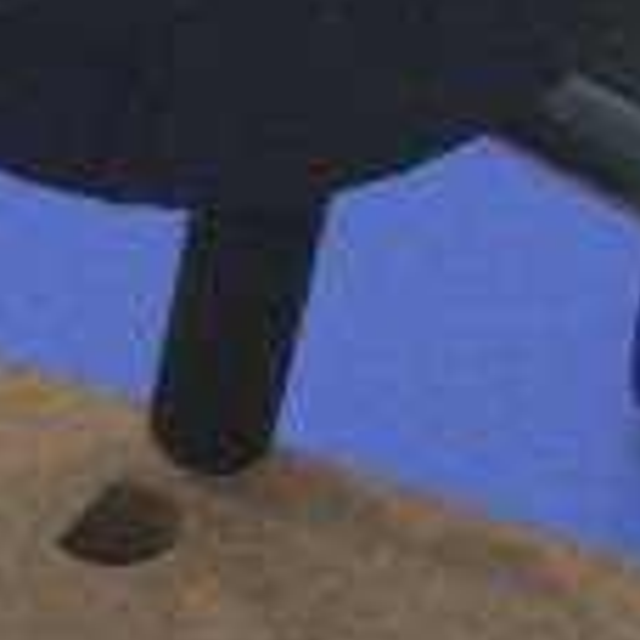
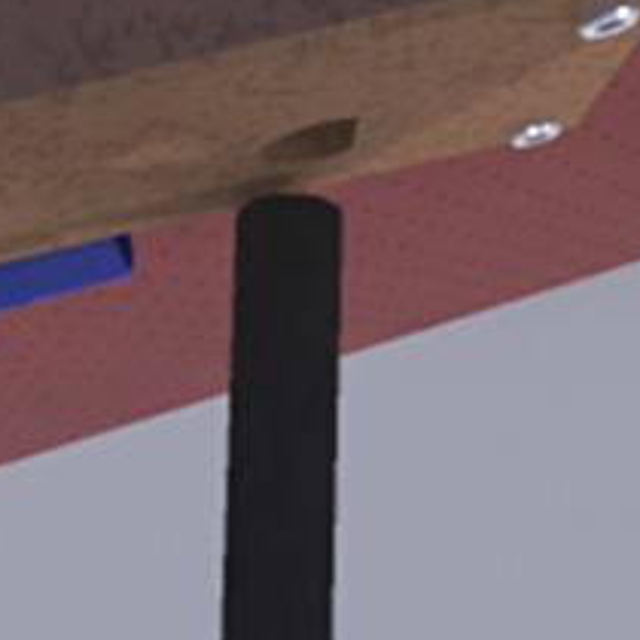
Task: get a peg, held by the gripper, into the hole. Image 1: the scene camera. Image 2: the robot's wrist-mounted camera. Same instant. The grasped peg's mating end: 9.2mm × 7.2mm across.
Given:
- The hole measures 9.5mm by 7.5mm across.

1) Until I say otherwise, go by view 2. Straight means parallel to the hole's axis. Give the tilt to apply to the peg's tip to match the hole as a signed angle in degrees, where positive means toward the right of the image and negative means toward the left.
-14°
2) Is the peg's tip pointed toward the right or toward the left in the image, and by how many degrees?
Toward the right, 14°
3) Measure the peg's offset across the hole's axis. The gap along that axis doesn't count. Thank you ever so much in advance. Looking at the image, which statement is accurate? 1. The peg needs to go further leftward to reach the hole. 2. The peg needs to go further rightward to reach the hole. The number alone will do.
2
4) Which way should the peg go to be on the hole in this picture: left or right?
right
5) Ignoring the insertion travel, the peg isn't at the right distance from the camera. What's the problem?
It's too far from the camera.
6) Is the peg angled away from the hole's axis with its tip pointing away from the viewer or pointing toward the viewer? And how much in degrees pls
away, 13°
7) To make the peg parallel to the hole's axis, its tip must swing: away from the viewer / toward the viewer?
toward
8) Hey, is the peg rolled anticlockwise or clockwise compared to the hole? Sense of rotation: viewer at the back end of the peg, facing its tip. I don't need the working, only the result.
clockwise
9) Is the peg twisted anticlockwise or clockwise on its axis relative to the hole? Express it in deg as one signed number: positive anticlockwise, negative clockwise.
-25
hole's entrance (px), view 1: [116, 523]
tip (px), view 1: [210, 425]
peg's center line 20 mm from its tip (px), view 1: [248, 255]
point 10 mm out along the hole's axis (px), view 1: [111, 408]
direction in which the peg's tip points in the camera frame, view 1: [-0.21, 0.51, 0.83]
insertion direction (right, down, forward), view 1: [-0.05, 0.75, 0.66]
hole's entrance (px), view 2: [319, 141]
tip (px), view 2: [292, 216]
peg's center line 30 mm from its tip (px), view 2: [281, 585]
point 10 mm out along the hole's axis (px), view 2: [351, 275]
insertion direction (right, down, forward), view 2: [-0.24, -0.97, -0.05]
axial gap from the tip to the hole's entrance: 0.25 cm
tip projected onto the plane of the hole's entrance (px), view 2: [285, 185]
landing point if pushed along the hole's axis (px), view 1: [211, 453]
